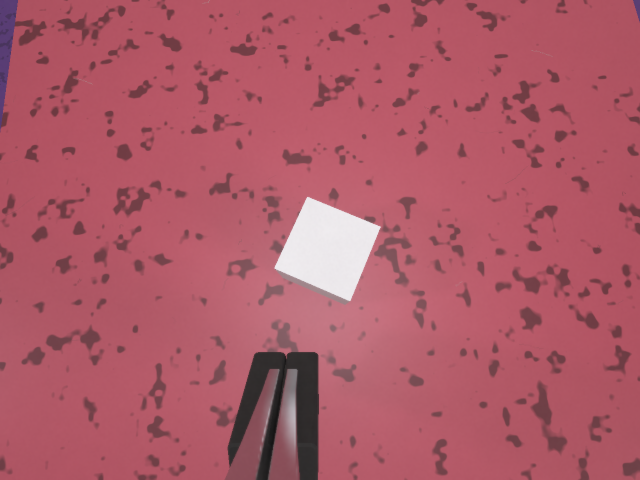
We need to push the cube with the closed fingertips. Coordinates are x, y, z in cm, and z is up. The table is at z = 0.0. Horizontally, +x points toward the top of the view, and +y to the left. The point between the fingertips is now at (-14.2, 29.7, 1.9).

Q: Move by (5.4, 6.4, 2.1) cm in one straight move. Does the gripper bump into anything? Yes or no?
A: No

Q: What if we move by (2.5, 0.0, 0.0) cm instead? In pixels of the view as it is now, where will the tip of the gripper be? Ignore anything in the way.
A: (288, 293)
